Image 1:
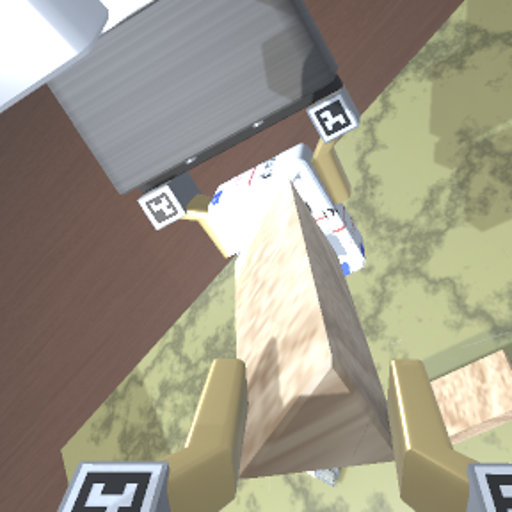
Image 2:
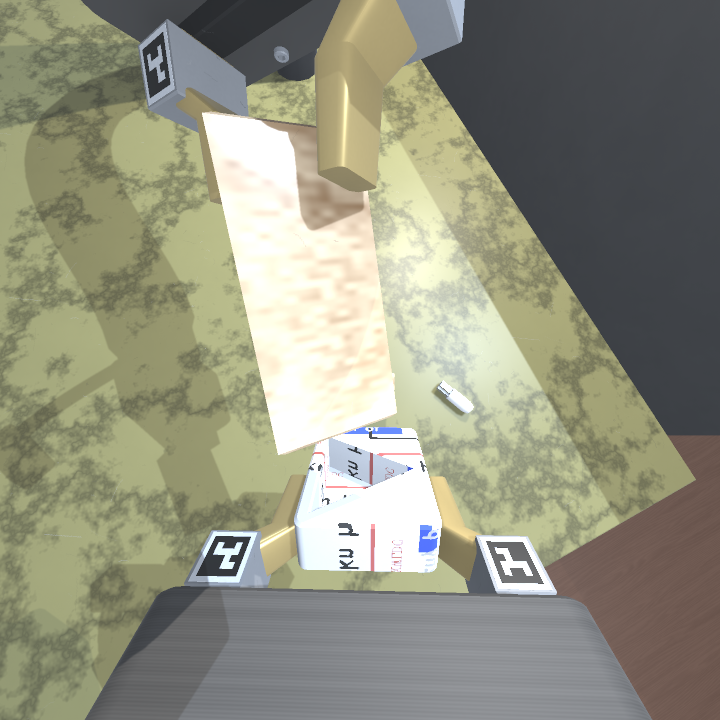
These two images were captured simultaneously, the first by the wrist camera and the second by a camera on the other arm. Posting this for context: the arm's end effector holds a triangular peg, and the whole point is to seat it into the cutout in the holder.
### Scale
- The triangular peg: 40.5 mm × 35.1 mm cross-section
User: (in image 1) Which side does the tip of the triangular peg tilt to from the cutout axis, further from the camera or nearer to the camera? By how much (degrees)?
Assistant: 1° nearer

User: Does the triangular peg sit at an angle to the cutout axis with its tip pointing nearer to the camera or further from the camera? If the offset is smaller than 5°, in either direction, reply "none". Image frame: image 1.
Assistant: none

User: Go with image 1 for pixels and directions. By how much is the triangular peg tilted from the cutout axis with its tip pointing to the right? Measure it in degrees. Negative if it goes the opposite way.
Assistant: -11

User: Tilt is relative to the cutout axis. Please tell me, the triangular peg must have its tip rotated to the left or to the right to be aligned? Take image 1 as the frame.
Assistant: To the right.

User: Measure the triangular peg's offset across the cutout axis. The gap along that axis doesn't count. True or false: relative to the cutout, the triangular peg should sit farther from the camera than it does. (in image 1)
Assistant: True

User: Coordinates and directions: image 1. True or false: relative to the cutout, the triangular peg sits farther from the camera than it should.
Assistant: False
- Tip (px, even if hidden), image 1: (287, 231)
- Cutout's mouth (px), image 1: (298, 229)
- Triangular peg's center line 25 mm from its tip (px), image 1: (295, 270)
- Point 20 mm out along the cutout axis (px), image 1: (295, 253)
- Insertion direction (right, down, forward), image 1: [0.05, -0.34, 0.94]
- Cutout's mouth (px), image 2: (351, 465)
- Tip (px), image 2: (330, 424)
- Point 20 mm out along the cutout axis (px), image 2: (351, 425)
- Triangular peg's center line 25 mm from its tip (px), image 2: (318, 354)
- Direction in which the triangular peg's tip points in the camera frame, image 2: [0.15, 0.97, 0.19]
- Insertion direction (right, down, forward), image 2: [0.01, 0.95, 0.32]
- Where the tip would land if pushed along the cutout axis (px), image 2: (333, 492)
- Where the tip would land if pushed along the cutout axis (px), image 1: (293, 197)

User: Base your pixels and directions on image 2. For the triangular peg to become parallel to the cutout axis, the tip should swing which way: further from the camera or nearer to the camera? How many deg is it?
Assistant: 8° further

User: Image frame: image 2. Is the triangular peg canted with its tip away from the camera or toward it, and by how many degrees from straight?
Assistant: Tip toward the camera, 8°

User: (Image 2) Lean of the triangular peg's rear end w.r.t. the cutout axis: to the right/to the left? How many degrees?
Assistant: 8° left

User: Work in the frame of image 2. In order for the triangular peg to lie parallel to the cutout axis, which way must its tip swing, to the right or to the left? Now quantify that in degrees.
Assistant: 8° left
